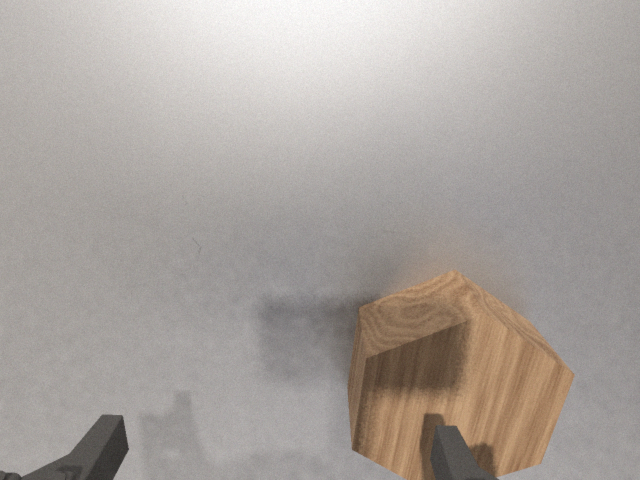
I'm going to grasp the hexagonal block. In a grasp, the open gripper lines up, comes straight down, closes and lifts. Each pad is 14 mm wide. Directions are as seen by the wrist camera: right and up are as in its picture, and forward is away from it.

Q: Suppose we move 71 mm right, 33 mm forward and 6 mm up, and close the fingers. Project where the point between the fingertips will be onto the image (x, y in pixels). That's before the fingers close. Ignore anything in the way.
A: [468, 383]

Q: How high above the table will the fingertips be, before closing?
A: 18 mm

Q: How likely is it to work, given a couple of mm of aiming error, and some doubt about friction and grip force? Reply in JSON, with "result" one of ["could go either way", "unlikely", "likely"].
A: {"result": "likely"}
